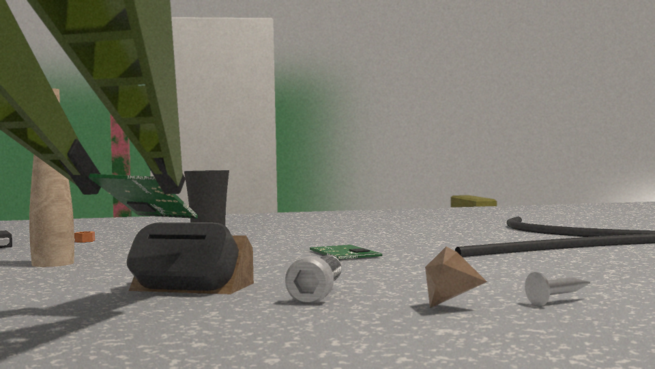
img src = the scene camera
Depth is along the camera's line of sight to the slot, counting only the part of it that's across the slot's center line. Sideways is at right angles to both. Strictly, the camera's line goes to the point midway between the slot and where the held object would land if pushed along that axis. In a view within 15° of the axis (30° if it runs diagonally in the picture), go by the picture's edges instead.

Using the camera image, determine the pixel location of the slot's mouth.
(176, 236)
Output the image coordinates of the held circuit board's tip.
(167, 215)
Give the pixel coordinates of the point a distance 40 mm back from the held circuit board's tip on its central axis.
(131, 184)
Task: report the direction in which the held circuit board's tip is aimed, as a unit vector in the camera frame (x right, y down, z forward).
[0.16, 0.34, 0.93]
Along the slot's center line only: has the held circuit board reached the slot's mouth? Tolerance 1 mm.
No
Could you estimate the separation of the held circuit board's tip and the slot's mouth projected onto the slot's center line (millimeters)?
11 mm
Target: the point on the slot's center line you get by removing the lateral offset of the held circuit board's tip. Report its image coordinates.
(167, 222)
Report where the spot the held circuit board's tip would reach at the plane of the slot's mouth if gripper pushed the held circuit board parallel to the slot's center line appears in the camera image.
(176, 229)
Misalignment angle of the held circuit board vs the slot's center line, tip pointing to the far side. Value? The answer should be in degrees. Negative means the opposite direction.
+17.2
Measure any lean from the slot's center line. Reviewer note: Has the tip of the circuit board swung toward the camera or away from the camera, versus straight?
The tip has swung 17.2° away from the camera.
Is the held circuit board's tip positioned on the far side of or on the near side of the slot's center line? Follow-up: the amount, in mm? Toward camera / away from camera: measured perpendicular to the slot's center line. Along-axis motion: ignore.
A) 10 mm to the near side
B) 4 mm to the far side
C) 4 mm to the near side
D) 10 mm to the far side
B
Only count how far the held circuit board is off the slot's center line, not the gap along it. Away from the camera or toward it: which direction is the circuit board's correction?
Toward the camera.
